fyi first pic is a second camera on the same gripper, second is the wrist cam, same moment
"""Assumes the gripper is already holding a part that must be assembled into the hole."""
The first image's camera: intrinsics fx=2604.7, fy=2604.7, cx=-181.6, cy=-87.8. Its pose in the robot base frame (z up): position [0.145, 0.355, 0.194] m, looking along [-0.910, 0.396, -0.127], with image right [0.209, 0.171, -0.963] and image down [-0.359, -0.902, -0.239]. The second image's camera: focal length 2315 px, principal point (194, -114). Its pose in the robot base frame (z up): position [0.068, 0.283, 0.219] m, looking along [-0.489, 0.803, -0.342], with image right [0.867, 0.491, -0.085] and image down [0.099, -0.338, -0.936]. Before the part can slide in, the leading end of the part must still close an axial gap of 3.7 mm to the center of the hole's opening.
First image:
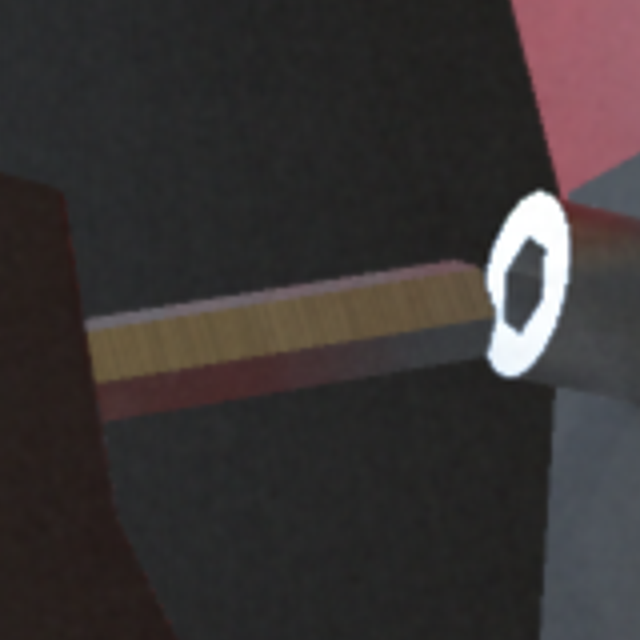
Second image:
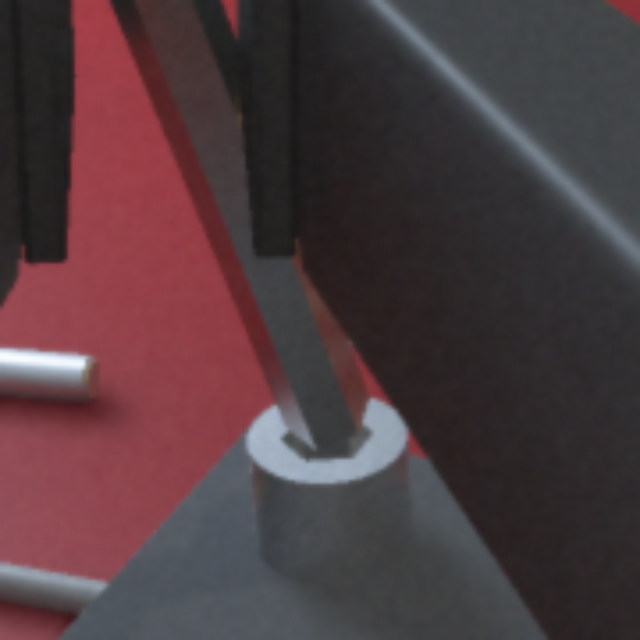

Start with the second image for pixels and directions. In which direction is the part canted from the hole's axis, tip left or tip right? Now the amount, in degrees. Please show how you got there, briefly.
Tip at (329, 415)
30 mm back along its center line: (209, 111)
If it were straight, that would be at (298, 13)
The difference has a component of 93.6 px left
At about 16.07 px/mm, that's 93.6 / 16.07 = 5.8 mm
Its rear end leans asin(5.8 / 30) = 11° that way, so its tip points right
=> 11° right
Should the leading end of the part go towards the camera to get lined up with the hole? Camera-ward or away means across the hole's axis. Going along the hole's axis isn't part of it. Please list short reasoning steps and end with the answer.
The second image: tip at (329, 415), hole at (327, 436)
The first image: tip at (477, 306), hole at (524, 284)
Let g be the gap along the axis, d the offset away from the second image's camera, and s the offset to the right in the second image
s ≈ 0.3 mm
In the second image it looks 1.3 mm out along the axis: 0.83 g + 0.55 d = 1.3
In the first image it looks 2.0 mm across the axis (down is positive): -0.67 d - 0.74 s = 2.0
Solving: g = 3.8 mm, d = -3.3 mm
=> No
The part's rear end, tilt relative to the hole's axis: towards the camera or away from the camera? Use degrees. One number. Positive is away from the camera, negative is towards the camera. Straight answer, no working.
-18
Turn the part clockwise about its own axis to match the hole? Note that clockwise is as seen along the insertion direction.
Yes
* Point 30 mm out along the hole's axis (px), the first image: (58, 173)
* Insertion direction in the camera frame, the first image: [0.96, 0.24, 0.13]
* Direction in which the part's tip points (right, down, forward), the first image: [0.96, -0.11, 0.24]
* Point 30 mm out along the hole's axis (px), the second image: (296, 46)
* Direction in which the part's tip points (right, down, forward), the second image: [0.28, 0.75, 0.60]
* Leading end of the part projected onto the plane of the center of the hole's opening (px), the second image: (332, 462)
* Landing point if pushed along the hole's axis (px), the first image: (534, 320)
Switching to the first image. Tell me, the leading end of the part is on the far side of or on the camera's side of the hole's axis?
Camera's side
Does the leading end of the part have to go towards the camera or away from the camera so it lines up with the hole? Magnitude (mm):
2.6 mm away
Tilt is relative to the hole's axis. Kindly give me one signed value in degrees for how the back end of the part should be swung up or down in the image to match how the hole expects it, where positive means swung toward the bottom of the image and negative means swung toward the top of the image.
-21°
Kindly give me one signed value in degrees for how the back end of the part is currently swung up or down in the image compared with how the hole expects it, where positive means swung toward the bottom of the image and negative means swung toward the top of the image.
+21°
